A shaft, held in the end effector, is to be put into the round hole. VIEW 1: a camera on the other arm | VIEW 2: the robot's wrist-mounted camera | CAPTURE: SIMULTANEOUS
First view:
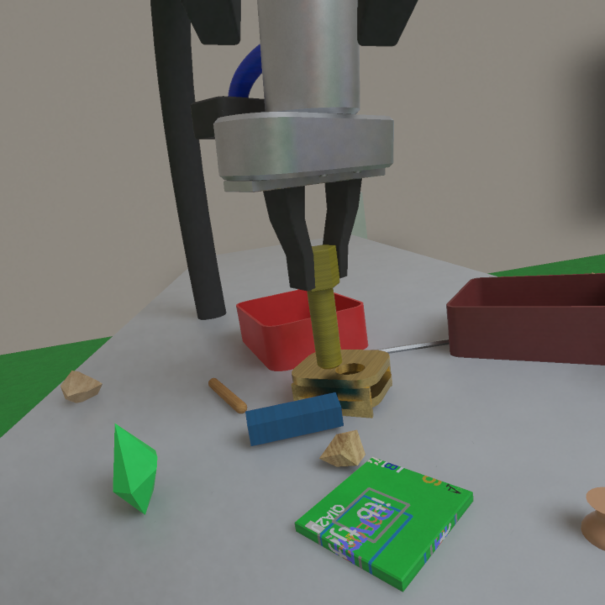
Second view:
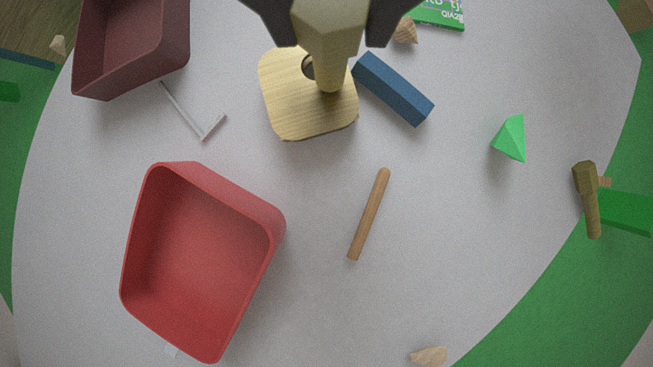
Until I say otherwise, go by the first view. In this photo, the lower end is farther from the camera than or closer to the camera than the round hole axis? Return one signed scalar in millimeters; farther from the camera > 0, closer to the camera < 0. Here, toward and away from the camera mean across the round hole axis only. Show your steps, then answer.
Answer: The first view: lower end at x=330, y=365, round hole at x=350, y=368
The second view: lower end at x=329, y=79, round hole at x=317, y=65
Let g be the gap along the axis, d the offset away from the first view's camera, and s the offset to the right in the first view
s ≈ -14.0 mm
In the first view it looks 4.2 mm out along the axis: 0.93 g + 0.37 d + 0.01 s = 4.2
In the second view it looks 6.2 mm across the axis (right is positive): -0.88 d - 0.48 s = 6.2
Solving: g = 4.4 mm, d = 0.6 mm
So: 0.6
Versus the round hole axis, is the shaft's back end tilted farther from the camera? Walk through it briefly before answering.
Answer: If it were straight, the shaft would be seen about 69° from end-on
It's seen about 67° from end-on
Its back end leans 69 - 67 = 2° closer to the camera, so its lower end points farther from the camera
So: No
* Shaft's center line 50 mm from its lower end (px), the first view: x=321, y=298
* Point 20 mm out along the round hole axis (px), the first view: x=346, y=342
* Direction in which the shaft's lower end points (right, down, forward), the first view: [0.14, 0.95, 0.27]
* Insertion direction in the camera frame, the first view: [0.15, 0.96, 0.23]
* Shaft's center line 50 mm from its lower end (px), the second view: x=330, y=44
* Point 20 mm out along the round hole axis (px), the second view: x=314, y=54
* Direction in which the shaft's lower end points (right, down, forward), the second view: [-0.02, -0.07, 1.00]
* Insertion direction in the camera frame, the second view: [0.01, -0.10, 0.99]
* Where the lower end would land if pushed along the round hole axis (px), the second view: x=329, y=81
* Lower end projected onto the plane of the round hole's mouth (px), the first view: x=330, y=370
